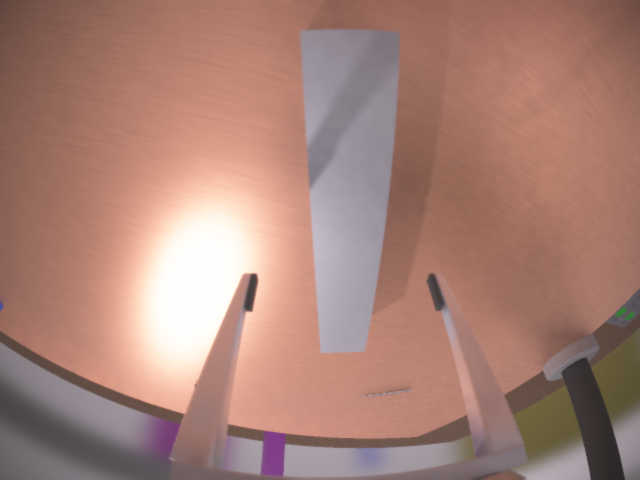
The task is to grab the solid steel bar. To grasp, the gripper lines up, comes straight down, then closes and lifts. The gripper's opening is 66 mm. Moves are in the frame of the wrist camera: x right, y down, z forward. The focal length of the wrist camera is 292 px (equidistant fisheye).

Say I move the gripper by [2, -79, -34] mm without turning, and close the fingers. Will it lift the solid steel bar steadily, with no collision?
No
